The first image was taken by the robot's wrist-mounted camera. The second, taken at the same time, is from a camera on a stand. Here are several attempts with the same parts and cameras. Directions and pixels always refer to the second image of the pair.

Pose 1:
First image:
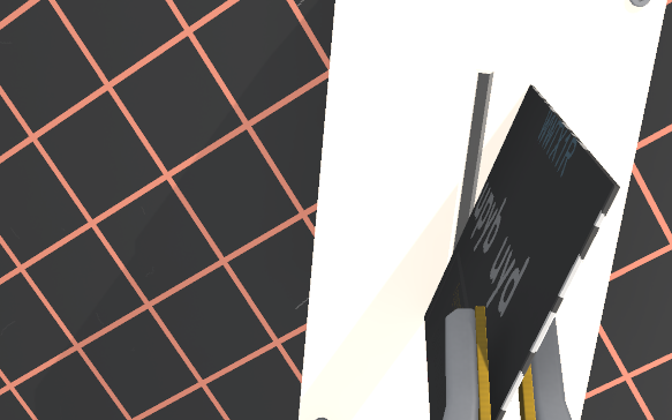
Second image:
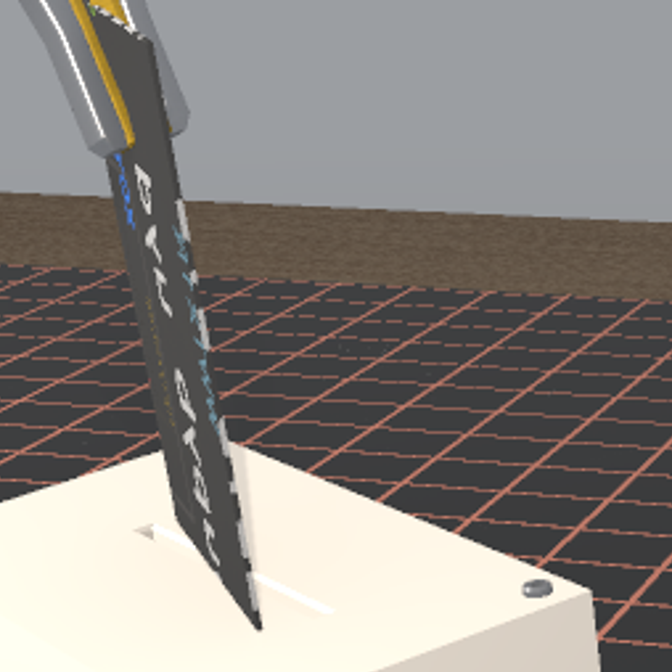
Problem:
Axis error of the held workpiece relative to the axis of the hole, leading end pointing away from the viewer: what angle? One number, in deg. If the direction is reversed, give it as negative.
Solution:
0
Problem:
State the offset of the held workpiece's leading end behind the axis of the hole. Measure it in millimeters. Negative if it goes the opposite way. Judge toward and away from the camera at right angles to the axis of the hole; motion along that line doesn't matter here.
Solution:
-1.9
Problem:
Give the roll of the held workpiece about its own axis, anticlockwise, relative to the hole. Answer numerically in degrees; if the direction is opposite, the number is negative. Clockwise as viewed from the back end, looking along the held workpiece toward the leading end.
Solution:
-16
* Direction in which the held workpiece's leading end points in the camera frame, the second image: [0.17, 0.91, 0.38]

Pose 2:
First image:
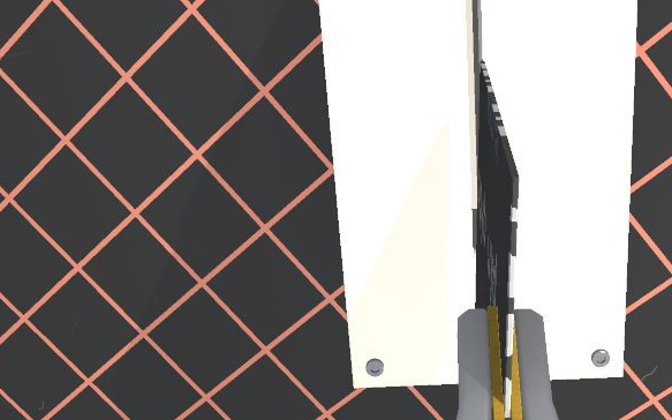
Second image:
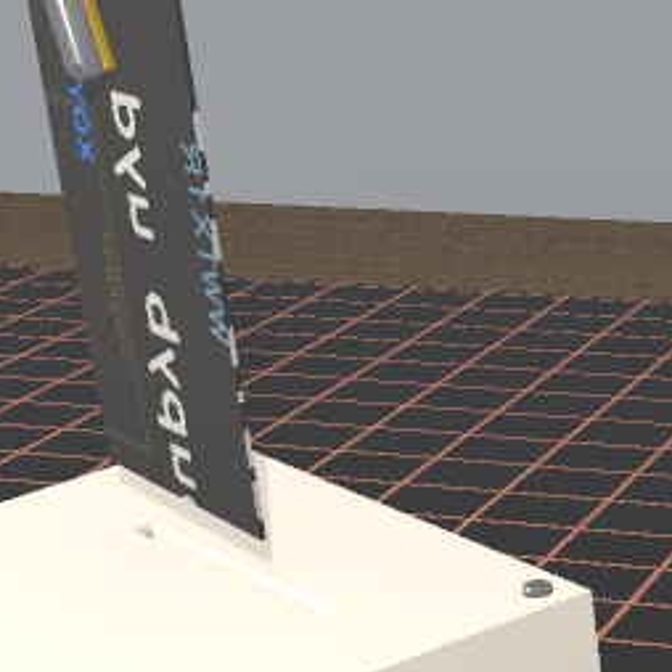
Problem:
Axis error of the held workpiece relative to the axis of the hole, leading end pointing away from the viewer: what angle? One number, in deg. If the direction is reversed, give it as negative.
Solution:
0
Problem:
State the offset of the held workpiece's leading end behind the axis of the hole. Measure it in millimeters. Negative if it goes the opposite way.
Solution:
9.8
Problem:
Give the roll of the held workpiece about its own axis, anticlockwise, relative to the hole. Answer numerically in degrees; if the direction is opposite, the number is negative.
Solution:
-3
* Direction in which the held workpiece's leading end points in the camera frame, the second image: [0.15, 0.92, 0.37]

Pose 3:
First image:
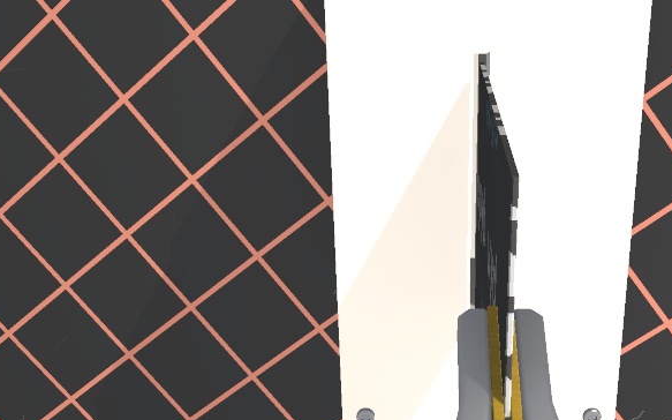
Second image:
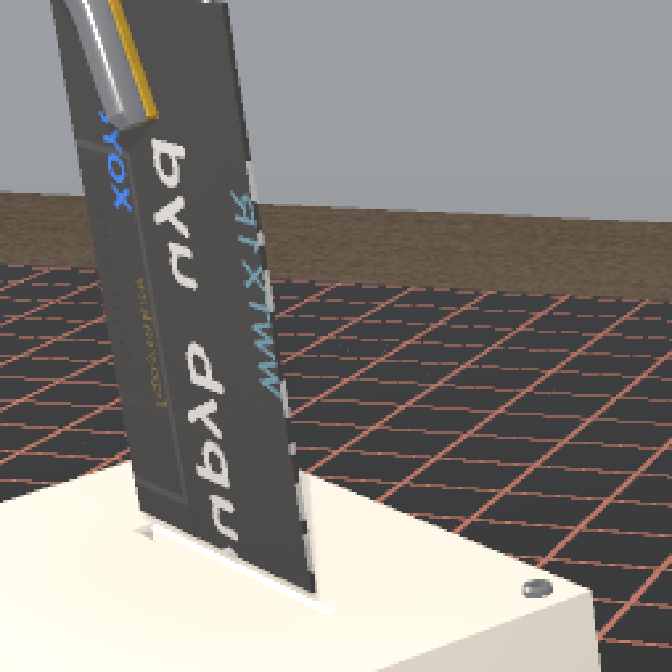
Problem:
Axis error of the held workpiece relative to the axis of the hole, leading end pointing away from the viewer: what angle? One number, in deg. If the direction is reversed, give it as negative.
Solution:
0
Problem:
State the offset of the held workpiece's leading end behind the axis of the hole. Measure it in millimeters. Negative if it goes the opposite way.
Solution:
0.1
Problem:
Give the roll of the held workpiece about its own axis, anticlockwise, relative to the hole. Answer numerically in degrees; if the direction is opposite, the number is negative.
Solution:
0
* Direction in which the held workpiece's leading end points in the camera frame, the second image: [0.15, 0.91, 0.38]

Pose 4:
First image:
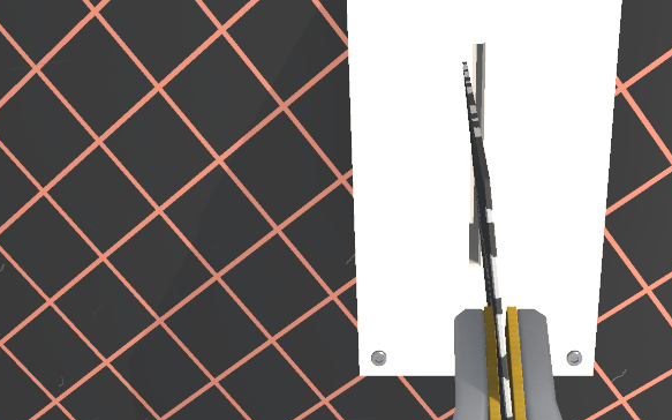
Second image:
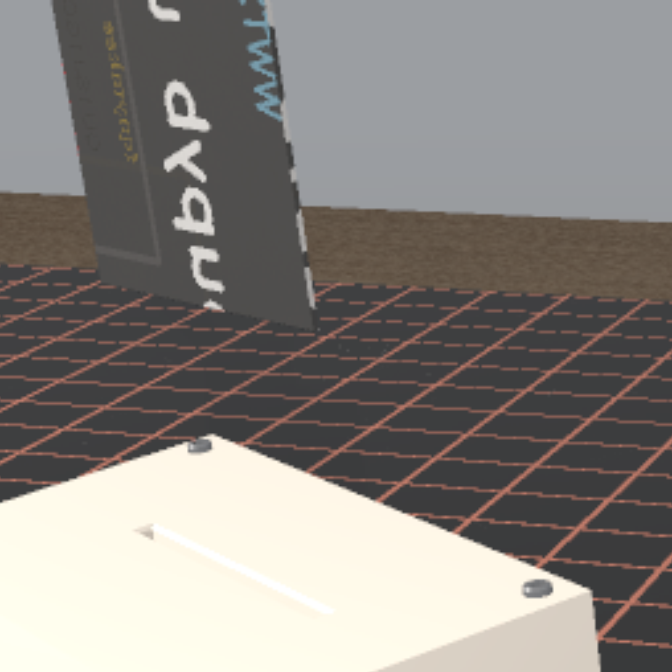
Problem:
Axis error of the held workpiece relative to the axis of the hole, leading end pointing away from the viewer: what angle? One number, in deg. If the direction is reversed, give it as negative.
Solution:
0
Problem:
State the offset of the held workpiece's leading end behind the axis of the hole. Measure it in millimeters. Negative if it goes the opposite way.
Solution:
-2.7
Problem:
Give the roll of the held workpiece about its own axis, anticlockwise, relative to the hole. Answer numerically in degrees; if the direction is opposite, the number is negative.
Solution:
7
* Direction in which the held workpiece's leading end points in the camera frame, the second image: [0.15, 0.92, 0.37]
